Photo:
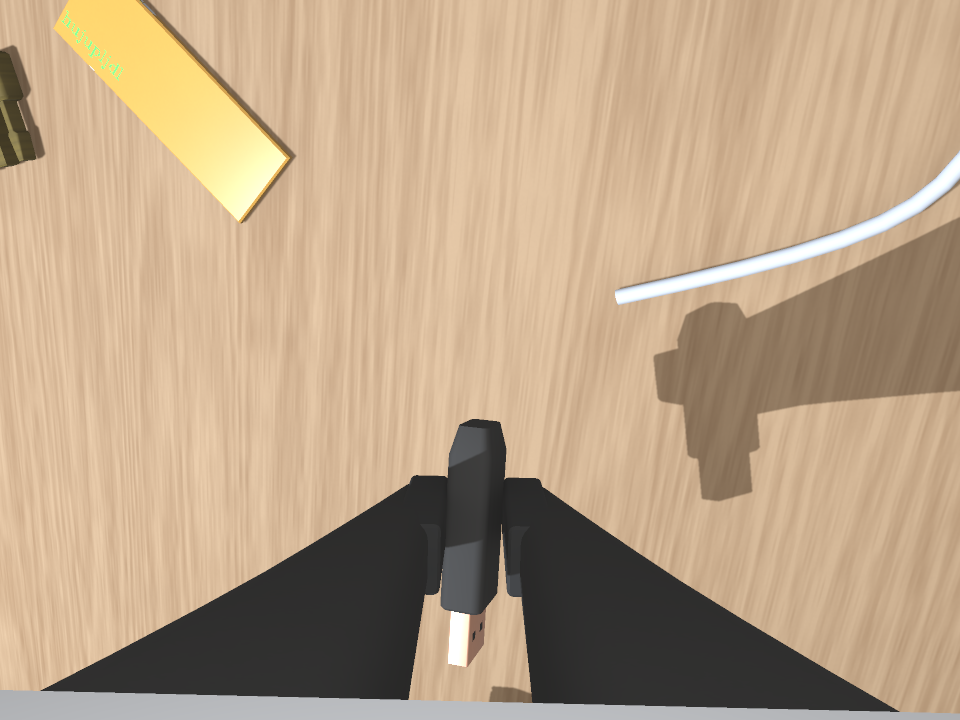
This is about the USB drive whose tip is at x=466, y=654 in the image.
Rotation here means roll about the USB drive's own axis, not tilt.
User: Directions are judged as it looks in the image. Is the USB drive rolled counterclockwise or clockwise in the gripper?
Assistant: Clockwise

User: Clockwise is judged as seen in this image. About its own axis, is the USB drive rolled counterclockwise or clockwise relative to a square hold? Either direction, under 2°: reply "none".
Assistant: Clockwise
